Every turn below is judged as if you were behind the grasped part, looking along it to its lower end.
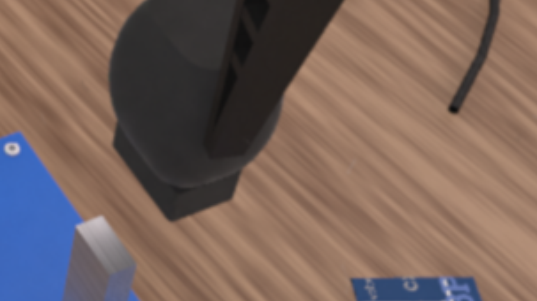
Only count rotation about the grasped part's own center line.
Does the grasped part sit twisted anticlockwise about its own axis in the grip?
Yes

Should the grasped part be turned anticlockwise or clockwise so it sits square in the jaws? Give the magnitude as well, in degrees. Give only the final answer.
16° clockwise
